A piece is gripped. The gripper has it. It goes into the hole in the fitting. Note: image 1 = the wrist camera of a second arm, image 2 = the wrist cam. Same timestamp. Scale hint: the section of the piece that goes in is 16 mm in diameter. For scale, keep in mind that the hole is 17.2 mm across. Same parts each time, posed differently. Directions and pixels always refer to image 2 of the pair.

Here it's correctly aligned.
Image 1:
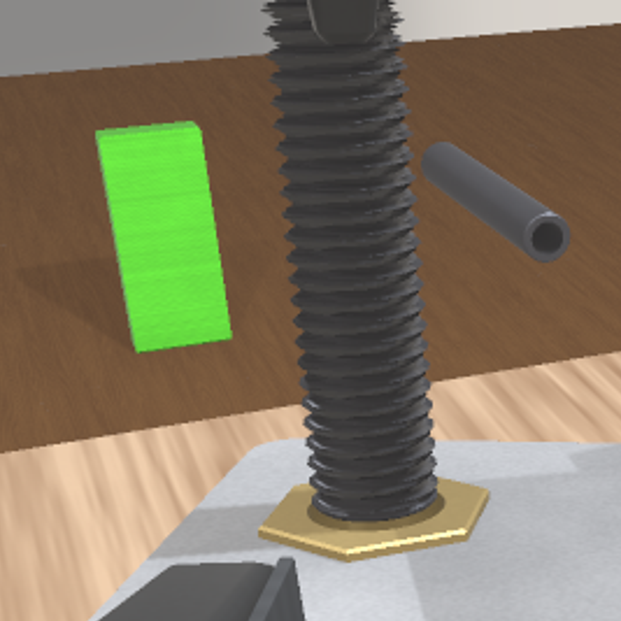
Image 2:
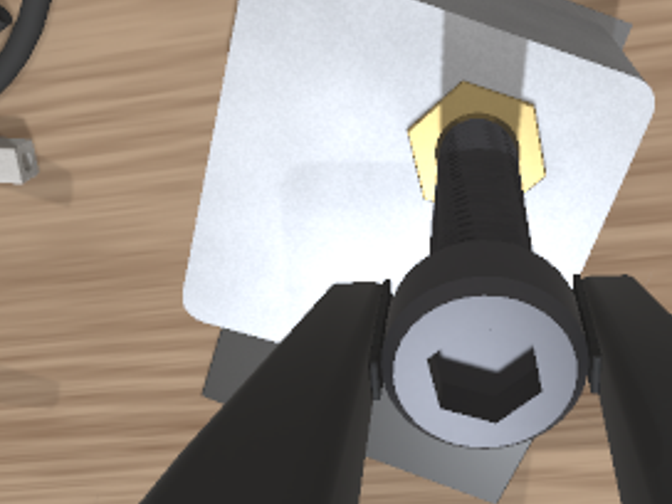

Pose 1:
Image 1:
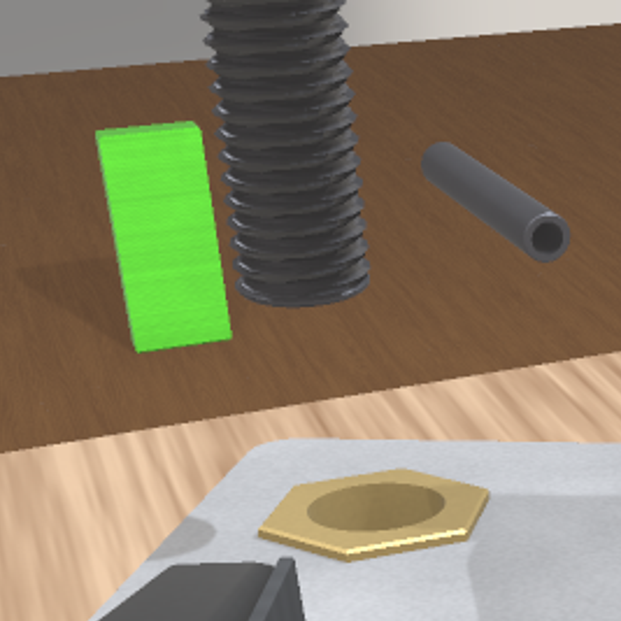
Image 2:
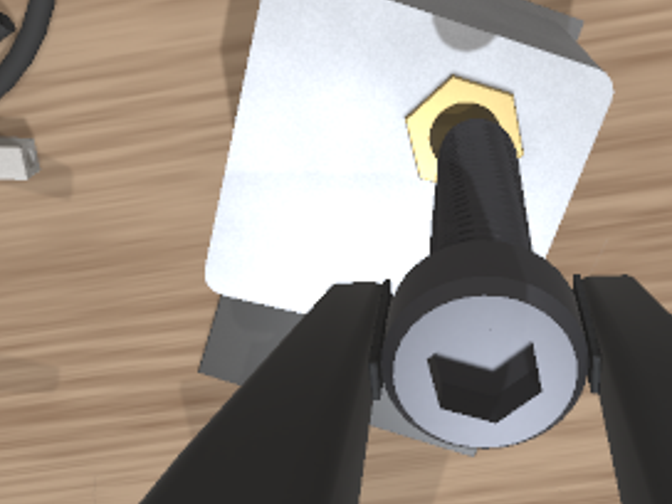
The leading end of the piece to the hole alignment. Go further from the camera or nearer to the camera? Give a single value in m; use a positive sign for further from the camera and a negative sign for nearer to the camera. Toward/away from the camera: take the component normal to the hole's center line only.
0.006
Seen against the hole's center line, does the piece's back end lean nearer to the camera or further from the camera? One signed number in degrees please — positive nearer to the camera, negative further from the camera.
2
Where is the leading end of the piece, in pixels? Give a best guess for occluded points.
[477, 155]
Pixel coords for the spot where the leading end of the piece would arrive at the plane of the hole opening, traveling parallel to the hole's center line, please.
[464, 112]
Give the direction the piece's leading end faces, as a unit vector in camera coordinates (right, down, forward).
[-0.01, -0.48, 0.88]
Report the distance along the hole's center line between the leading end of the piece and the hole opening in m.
0.029 m
